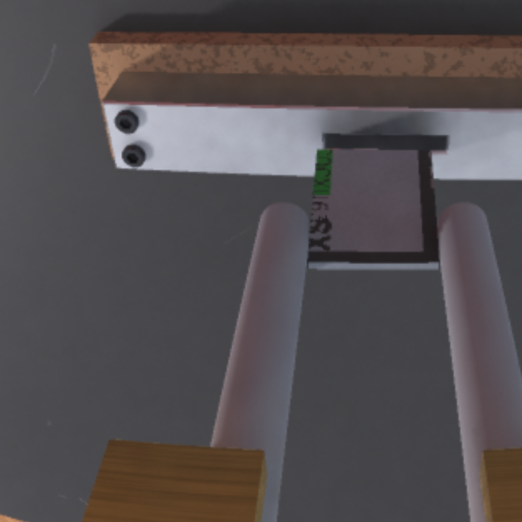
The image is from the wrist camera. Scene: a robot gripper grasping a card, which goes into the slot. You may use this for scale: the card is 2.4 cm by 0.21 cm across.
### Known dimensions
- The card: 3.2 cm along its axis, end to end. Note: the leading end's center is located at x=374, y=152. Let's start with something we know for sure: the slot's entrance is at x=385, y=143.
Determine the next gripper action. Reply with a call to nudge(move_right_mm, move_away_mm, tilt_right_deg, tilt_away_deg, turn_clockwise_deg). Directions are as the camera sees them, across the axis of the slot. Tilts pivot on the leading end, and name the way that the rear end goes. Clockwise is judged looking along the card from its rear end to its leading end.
nudge(2.1, -2.0, -4, -6, -1)
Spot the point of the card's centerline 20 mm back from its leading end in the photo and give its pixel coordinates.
x=373, y=220
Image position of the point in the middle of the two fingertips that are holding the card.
x=373, y=228
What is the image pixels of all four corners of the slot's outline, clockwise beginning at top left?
x=324, y=134, x=446, y=137, x=446, y=152, x=325, y=149
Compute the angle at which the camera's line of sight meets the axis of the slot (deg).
34 degrees
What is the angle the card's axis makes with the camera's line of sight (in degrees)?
40 degrees
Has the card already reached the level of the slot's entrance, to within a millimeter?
yes
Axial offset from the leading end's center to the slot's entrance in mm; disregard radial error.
1 mm
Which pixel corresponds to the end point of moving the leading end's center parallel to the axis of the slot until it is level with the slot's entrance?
x=374, y=150
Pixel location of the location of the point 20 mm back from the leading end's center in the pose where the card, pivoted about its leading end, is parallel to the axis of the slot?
x=367, y=211
